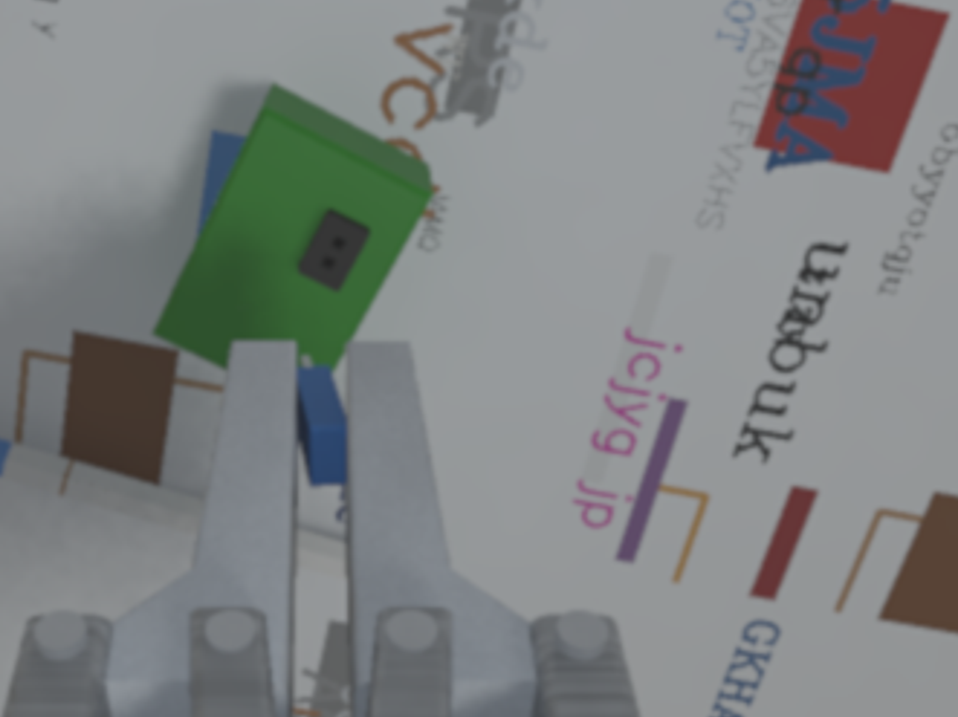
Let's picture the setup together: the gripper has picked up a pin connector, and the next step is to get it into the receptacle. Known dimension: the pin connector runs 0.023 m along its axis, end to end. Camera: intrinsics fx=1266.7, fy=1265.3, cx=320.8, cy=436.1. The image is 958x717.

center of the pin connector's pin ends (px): [305, 371]
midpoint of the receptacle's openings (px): [333, 253]
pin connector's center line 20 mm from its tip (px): [326, 446]
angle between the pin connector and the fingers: 13 deg
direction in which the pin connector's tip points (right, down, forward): [-0.13, -0.48, 0.87]
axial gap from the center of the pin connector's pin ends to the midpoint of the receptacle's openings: 36.4 mm
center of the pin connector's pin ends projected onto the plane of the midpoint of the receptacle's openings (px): [317, 283]
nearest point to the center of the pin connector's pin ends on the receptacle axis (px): [323, 336]
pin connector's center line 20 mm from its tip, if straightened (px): [295, 436]

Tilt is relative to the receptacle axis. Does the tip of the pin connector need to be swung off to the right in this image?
Yes.

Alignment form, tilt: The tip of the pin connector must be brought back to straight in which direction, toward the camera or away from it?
The tip must be brought back 3° away from the camera.

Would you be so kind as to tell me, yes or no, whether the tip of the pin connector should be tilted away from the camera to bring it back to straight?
Yes

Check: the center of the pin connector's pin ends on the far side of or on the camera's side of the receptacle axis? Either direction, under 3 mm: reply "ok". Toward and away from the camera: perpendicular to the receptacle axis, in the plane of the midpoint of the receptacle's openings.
far side

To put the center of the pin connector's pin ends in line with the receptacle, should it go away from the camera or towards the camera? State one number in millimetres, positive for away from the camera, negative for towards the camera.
-5.1

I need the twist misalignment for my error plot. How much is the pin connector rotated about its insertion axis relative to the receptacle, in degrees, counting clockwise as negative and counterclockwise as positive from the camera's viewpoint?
27°

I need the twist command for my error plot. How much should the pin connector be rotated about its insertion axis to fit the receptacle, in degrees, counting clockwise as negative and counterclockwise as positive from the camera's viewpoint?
-27°
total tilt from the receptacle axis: 11 deg
